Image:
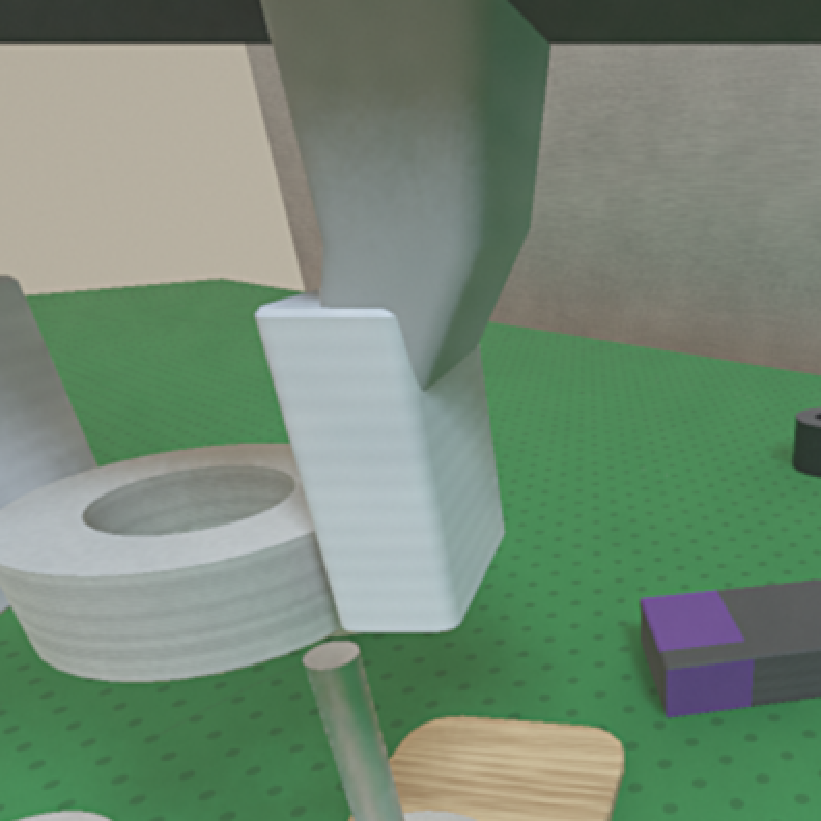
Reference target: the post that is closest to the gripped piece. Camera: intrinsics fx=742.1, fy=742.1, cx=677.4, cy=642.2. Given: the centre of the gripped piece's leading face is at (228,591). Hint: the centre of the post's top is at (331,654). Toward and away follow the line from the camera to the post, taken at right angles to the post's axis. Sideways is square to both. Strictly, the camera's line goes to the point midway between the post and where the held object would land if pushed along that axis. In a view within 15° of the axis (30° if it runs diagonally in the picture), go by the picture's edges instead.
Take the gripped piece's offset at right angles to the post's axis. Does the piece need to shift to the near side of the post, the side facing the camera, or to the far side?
far

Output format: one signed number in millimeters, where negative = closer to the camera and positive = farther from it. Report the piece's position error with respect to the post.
-2.5

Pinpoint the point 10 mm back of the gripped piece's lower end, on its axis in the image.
(196,502)

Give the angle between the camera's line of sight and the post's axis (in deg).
60 deg

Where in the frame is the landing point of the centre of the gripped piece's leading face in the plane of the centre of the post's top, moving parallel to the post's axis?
(262,684)
